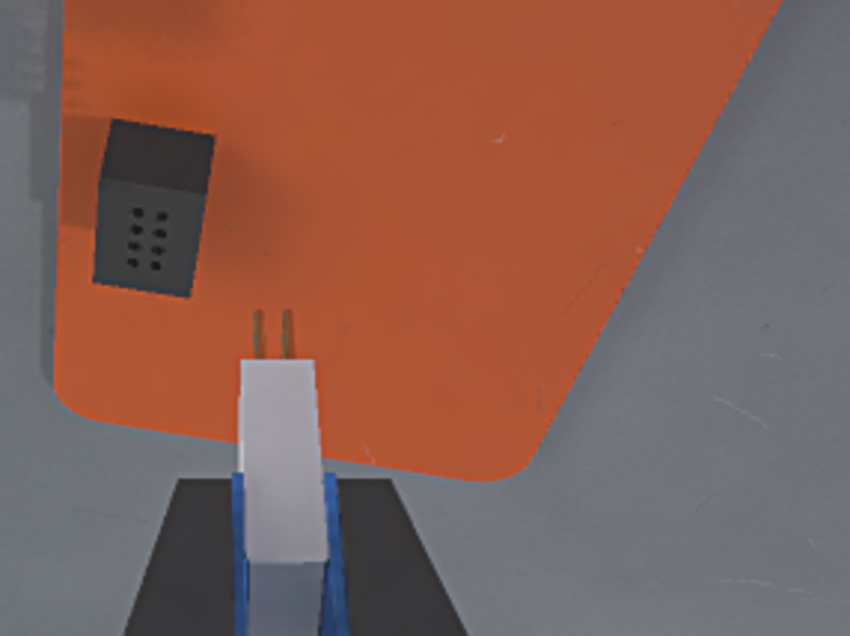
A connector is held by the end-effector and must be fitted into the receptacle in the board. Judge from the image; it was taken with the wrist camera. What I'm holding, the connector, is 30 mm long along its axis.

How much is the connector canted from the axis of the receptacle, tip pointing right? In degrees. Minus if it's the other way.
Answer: -5.7
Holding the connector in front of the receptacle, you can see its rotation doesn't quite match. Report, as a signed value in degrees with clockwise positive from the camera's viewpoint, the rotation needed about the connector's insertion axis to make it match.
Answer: +7.0 degrees
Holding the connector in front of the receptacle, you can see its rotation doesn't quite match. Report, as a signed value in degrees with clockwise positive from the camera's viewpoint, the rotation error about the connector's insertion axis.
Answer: -7.0 degrees
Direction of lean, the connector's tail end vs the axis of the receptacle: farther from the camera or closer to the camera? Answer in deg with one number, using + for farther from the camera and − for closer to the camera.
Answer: -10.2
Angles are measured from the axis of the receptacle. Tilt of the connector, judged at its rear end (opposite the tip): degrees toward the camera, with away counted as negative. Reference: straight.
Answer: 10.2°
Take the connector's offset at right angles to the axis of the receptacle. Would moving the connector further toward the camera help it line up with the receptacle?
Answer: No
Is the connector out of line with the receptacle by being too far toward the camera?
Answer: Yes
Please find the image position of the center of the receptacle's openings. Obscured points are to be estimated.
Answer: (146, 241)
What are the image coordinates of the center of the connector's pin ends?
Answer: (271, 346)
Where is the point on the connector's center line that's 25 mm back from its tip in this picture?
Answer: (282, 557)
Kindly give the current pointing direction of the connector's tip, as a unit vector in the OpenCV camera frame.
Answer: [0.00, -0.75, 0.66]
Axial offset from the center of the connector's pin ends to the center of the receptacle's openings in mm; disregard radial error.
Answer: 22.3 mm
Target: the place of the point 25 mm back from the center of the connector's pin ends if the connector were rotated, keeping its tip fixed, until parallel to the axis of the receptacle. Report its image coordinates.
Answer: (243, 585)
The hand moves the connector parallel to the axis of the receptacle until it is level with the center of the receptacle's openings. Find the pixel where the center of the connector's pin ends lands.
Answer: (292, 171)
